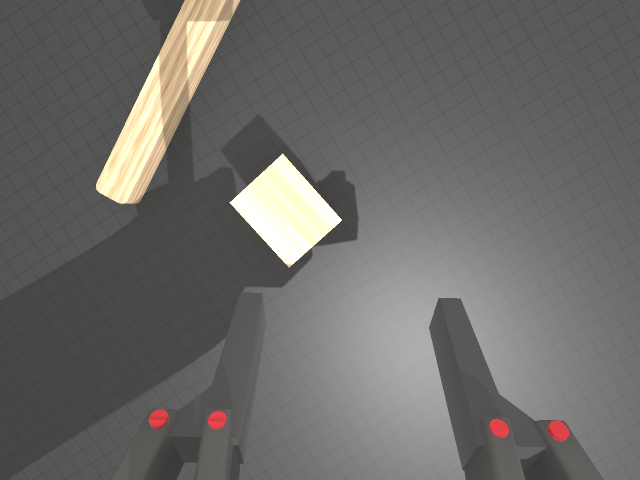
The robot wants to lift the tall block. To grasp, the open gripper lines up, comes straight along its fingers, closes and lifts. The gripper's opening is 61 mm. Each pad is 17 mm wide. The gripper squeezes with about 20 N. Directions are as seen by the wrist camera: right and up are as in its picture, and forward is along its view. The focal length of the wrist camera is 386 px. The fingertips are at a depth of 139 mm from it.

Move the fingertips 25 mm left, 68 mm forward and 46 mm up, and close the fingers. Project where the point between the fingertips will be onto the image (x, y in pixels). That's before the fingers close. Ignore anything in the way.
(292, 203)

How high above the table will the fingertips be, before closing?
47 mm

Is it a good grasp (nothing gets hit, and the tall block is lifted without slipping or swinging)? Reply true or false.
true

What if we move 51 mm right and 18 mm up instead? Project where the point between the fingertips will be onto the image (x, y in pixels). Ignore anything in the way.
(488, 260)

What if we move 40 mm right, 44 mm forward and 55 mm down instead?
(425, 409)
